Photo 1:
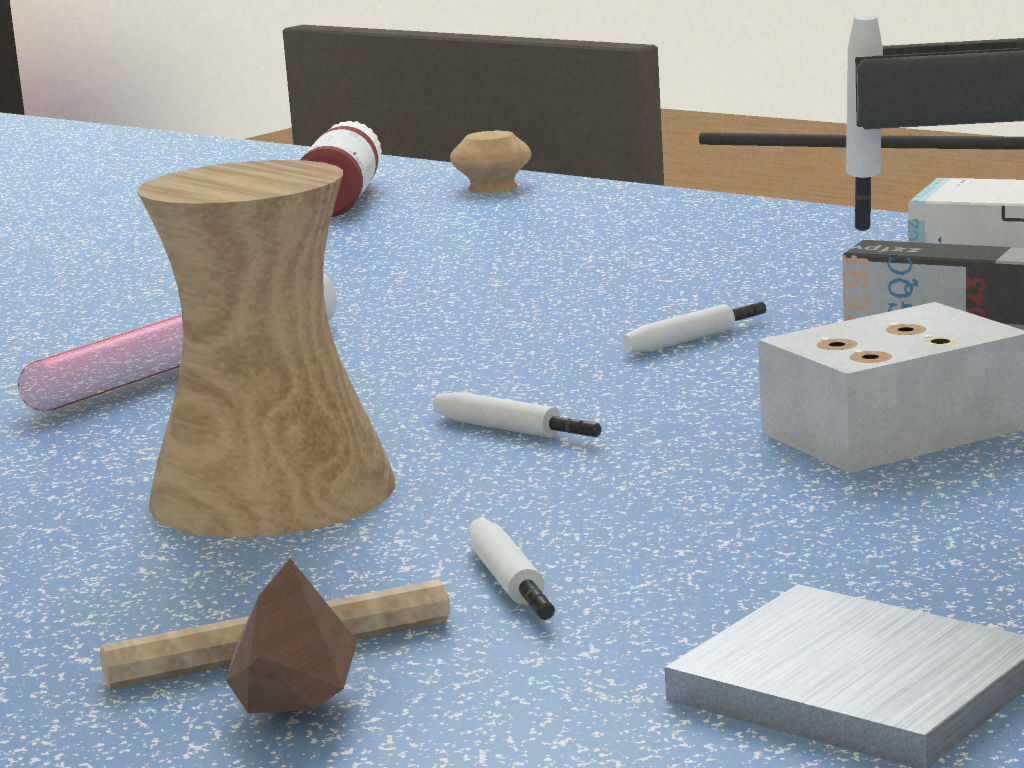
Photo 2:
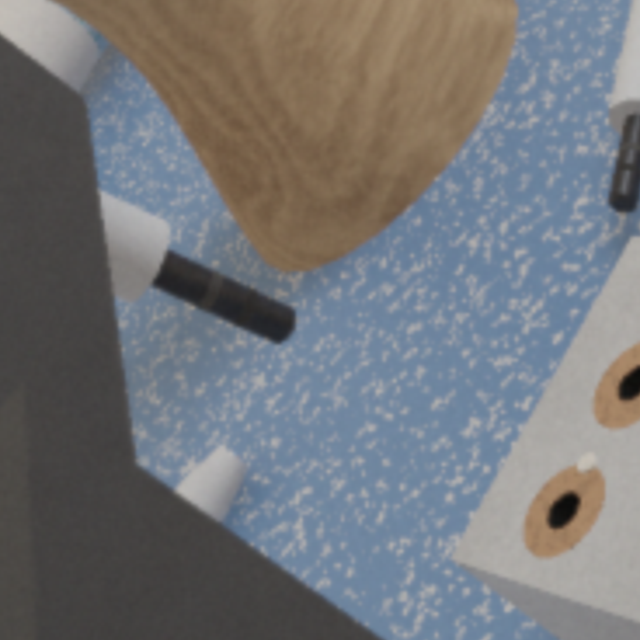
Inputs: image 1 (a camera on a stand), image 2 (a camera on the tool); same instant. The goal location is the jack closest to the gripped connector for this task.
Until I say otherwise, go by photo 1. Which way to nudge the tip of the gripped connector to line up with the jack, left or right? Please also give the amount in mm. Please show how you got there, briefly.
Tip at (862, 228), jack at (870, 356)
Gap along the axis ≈ 30.5 mm
Pushed straight in, it lands at (865, 360)
Its miss has a component of 5.5 px left
Scale that way ≈ 4.45 px/mm
Offset = 5.5 / 4.45 = 1.2 mm
So: right, 1.2 mm
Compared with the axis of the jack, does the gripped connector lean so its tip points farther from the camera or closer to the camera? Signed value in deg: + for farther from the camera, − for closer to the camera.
11
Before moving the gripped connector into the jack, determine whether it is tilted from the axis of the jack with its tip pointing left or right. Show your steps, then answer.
Tip at (862, 228)
30 mm back along its center line: (864, 102)
If it were straight, that would be at (859, 95)
The difference has a component of 4.4 px right
At about 4.65 px/mm, that's 4.4 / 4.65 = 0.9 mm
Its back end leans asin(0.9 / 30) = 2° that way, so its tip points left
So: left
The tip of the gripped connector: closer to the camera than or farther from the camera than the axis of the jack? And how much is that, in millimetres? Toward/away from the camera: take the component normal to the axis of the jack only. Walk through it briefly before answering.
Photo 1: tip at (862, 228), jack at (870, 356)
Photo 2: tip at (289, 328), jack at (563, 510)
Let g be the gap along the axis, d the offset away from photo 1's camera, and s the offset to the right in photo 1
s ≈ -1.2 mm
In photo 1 it looks 28.6 mm out along the axis: 0.96 g + 0.28 d = 28.6
In photo 2 it looks 1.8 mm across the axis (down is positive): -0.93 d + 0.37 s = 1.8
Solving: g = 30.5 mm, d = -2.4 mm
So: closer, 2.4 mm
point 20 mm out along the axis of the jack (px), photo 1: (869, 271)
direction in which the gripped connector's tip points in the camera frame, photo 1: [0.06, 0.88, 0.47]
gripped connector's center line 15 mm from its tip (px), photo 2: (136, 256)
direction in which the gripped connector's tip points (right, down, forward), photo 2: [0.88, 0.42, 0.20]
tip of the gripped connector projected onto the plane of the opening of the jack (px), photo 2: (541, 518)
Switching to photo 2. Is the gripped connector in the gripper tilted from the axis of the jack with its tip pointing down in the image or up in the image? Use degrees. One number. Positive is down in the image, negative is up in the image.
-11
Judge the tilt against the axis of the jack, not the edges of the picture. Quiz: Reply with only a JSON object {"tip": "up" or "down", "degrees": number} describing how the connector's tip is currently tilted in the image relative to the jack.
{"tip": "up", "degrees": 11}
